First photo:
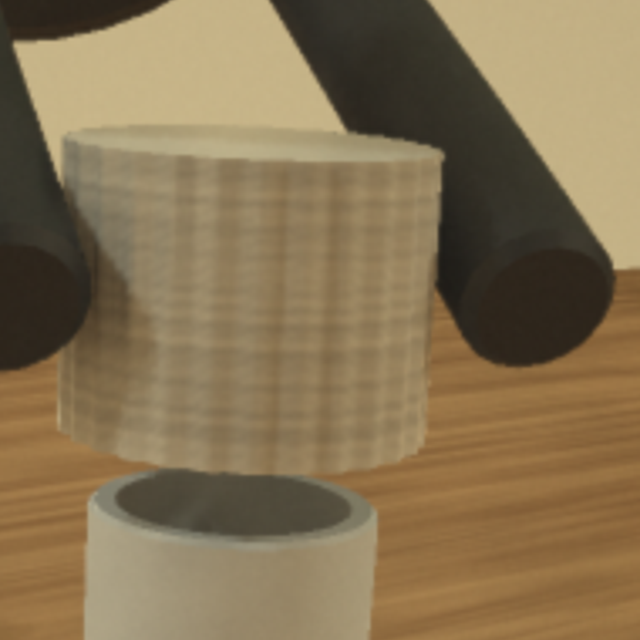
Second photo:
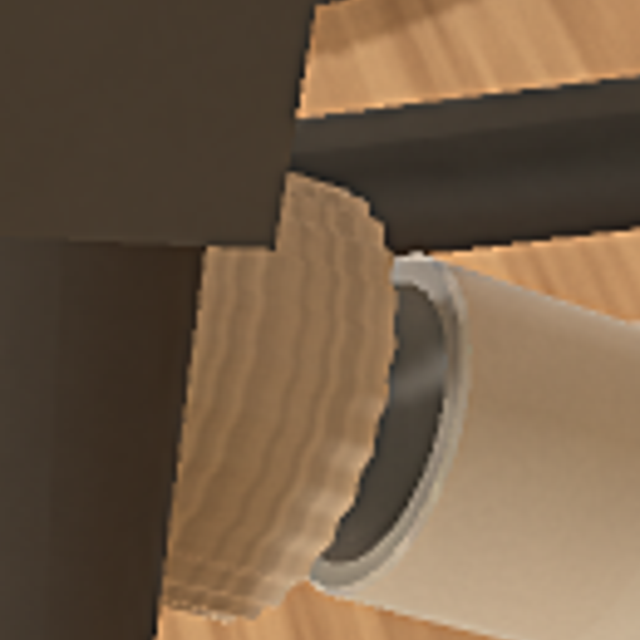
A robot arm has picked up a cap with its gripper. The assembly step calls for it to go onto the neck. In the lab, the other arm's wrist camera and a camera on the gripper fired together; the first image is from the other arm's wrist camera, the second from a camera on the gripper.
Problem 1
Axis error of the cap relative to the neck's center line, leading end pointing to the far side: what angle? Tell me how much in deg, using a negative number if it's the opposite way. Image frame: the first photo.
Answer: 0
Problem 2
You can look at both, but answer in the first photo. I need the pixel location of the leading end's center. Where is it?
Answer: (241, 427)
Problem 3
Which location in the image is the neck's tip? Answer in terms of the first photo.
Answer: (233, 501)
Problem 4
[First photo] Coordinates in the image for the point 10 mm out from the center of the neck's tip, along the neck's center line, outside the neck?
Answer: (239, 388)
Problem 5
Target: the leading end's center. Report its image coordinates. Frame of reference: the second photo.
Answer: (278, 404)
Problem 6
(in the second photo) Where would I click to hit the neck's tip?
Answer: (367, 422)
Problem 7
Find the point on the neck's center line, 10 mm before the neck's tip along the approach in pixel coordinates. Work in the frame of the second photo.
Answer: (244, 386)
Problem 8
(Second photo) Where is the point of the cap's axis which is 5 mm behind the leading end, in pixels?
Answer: (215, 386)
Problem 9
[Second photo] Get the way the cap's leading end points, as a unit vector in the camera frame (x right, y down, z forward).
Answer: [0.86, 0.26, 0.45]
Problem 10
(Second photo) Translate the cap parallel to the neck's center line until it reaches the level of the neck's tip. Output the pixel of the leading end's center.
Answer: (361, 428)
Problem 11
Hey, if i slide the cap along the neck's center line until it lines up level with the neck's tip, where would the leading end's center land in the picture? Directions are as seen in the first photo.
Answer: (237, 504)
